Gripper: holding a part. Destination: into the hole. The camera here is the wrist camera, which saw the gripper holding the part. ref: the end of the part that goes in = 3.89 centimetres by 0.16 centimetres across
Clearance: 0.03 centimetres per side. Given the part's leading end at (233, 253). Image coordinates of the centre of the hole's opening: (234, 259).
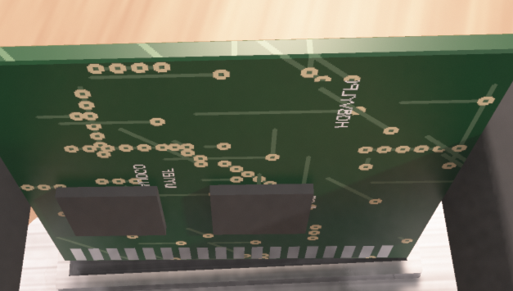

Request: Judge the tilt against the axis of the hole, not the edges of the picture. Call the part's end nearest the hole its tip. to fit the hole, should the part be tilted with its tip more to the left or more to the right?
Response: right
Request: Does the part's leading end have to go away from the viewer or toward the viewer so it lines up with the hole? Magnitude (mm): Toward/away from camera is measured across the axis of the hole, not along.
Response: 0.0 mm
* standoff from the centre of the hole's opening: 2.1 mm
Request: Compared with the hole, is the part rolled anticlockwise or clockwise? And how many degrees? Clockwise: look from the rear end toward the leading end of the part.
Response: clockwise, 1°
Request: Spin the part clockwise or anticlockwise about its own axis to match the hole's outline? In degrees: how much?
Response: anticlockwise, 1°
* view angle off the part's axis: 21°
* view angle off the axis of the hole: 20°
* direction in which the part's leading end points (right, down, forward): [0.05, 0.48, 0.87]
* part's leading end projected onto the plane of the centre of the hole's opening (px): (234, 259)
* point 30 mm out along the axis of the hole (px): (214, 128)
